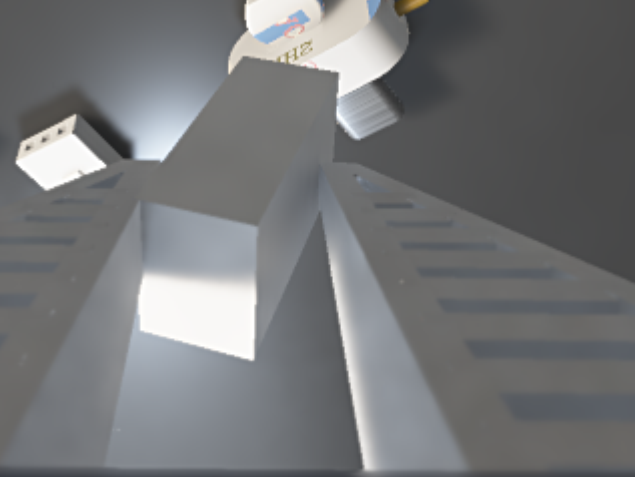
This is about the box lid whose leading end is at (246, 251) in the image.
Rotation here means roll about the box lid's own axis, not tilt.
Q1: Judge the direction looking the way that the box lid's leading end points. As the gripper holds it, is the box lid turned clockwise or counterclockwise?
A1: clockwise
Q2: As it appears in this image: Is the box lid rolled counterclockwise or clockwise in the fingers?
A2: clockwise
